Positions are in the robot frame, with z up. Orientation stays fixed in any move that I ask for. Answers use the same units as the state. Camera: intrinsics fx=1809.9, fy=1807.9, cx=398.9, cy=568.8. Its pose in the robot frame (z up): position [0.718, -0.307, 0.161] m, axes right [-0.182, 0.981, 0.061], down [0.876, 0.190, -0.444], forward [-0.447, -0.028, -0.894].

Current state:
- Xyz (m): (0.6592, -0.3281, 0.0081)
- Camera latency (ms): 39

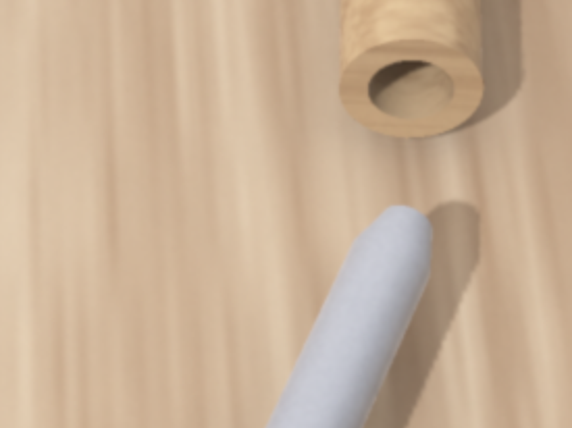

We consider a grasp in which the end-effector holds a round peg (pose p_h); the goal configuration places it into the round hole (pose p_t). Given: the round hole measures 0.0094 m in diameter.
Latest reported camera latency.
39 ms
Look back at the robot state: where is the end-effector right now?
(0.6592, -0.3281, 0.0081)
